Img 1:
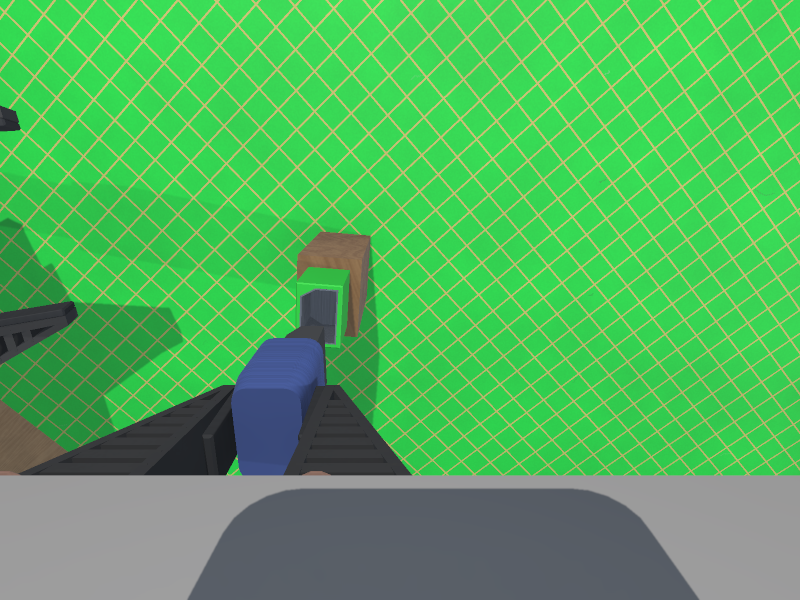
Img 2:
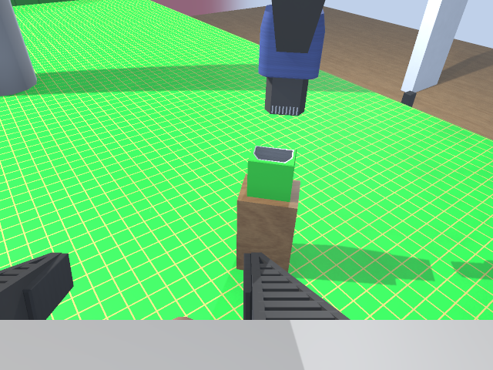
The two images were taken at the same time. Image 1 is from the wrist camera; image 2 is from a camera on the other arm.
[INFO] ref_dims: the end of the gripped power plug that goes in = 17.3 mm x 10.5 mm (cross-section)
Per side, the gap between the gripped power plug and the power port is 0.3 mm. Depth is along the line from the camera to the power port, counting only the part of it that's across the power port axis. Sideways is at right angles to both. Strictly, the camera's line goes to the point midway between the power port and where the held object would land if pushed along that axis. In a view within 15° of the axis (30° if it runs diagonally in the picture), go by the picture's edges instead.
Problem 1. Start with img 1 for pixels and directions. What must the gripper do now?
Turn the gripped power plug 5° clockwise, as seen from its back end. Move the gripped power plug 2 mm to the left and 3 mm nearer to the camera. Then slide it straight in.
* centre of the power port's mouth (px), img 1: (318, 316)
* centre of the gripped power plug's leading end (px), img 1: (306, 354)
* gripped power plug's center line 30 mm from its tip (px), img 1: (281, 410)
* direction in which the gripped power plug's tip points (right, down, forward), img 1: [0.00, -0.30, 0.95]
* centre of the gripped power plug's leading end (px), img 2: (284, 109)
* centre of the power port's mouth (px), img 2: (273, 154)
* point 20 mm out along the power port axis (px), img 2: (276, 116)
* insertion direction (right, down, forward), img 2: [-0.02, 0.79, 0.62]
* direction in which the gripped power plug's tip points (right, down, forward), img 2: [-0.02, 0.79, 0.62]
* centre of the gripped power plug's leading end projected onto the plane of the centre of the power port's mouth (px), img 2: (279, 154)
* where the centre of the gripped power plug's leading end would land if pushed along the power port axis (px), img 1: (320, 325)
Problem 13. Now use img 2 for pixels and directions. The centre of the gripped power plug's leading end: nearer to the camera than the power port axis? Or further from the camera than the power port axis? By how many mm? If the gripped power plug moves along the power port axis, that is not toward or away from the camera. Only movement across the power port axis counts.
0 mm
